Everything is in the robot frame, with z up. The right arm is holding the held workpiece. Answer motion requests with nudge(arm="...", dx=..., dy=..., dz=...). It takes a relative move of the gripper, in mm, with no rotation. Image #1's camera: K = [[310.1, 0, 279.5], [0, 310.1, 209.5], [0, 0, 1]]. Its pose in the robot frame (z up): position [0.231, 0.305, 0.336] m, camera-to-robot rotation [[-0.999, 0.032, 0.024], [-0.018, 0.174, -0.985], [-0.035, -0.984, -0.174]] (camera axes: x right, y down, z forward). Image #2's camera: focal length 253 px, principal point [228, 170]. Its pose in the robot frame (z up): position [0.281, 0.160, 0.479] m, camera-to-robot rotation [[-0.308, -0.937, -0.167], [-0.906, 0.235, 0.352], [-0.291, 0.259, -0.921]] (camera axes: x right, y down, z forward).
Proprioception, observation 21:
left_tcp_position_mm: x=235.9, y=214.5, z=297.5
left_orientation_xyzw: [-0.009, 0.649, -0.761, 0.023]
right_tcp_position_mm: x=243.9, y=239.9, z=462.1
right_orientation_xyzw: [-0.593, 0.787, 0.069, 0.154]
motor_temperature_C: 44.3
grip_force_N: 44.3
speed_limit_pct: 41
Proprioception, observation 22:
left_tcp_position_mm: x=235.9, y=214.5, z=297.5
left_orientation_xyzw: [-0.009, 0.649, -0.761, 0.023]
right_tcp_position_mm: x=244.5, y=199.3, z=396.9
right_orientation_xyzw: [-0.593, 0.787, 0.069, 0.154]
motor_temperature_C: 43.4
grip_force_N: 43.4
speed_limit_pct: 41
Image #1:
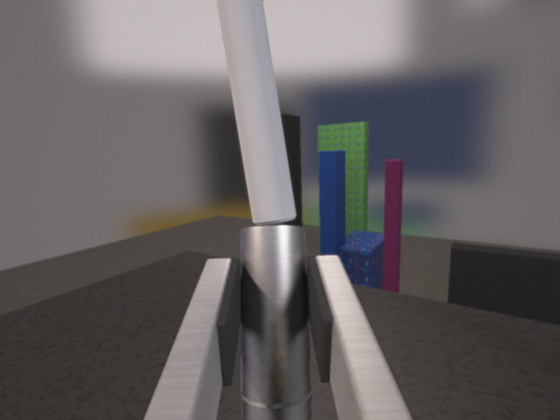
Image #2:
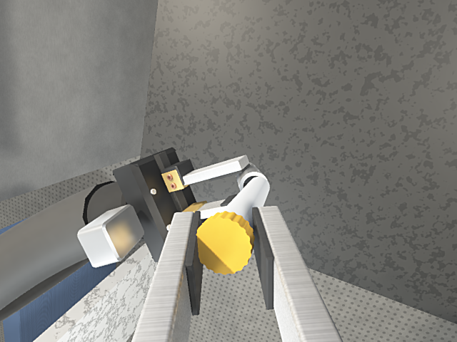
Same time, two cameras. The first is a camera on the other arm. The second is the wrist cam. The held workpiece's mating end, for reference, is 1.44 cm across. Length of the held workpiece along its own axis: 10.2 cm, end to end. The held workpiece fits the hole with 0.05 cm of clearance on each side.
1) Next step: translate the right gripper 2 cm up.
nudge(arm="right", dx=0.0, dy=0.0, dz=20.0)

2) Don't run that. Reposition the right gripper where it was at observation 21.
nudge(arm="right", dx=-0.6, dy=40.6, dz=65.2)
